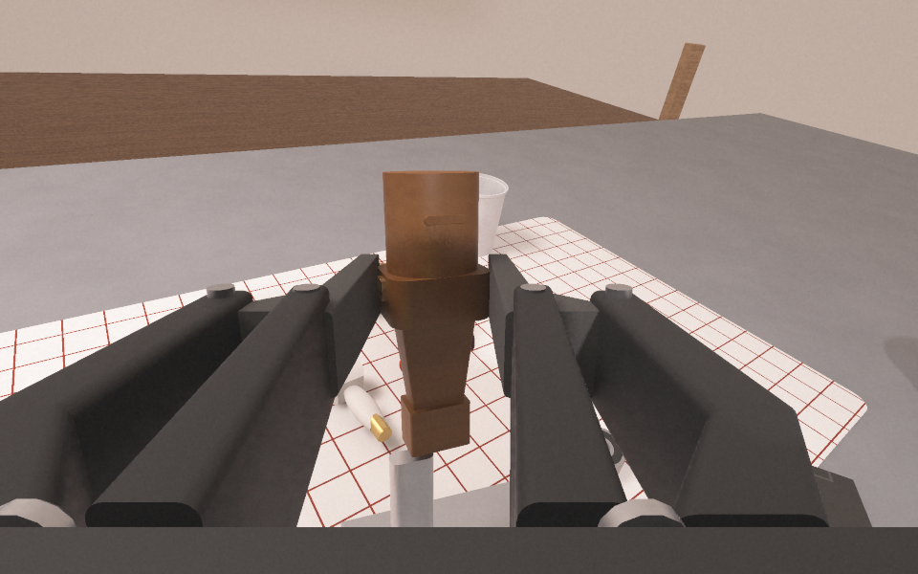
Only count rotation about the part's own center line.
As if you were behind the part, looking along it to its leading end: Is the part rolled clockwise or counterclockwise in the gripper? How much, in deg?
Counterclockwise, 21.7 degrees
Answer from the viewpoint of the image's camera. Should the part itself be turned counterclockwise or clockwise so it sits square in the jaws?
Clockwise
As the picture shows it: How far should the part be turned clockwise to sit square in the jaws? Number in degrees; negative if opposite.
21.7
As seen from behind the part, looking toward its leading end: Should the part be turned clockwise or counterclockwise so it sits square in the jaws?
Clockwise
